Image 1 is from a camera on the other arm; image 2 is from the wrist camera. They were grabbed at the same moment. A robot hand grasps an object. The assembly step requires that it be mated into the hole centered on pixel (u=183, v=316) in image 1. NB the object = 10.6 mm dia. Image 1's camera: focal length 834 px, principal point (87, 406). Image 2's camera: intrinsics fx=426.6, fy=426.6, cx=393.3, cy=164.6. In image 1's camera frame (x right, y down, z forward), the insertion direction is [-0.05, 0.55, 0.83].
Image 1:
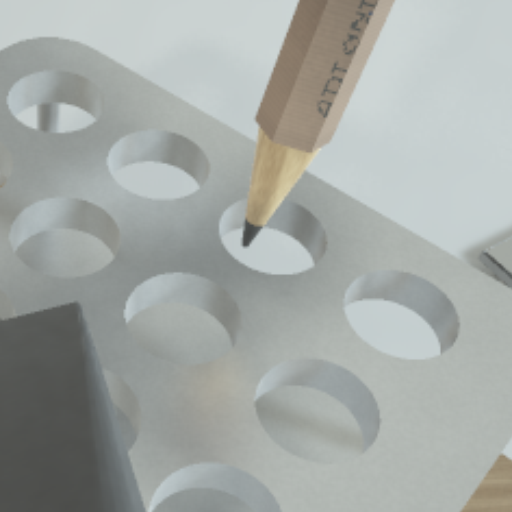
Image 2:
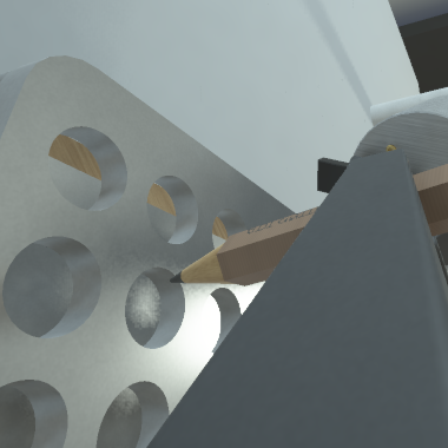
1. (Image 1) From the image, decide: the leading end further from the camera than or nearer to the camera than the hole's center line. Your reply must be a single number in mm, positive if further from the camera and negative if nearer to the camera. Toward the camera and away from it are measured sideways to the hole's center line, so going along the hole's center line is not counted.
+7
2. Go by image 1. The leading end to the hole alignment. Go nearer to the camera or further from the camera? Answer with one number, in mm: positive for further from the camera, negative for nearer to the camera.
-7
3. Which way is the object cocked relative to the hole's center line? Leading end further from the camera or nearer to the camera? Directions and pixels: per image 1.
Nearer
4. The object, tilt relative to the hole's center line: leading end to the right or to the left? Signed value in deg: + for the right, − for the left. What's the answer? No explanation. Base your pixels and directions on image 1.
-6
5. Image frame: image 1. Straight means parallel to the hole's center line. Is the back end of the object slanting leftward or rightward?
It slants rightward.
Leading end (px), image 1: (244, 245)
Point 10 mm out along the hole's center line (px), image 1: (193, 273)
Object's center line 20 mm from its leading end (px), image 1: (294, 125)
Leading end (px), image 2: (171, 280)
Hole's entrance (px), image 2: (157, 306)
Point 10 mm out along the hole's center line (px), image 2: (193, 300)
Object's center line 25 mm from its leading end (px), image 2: (258, 254)
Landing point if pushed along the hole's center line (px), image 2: (129, 287)
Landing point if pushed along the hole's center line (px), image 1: (230, 294)
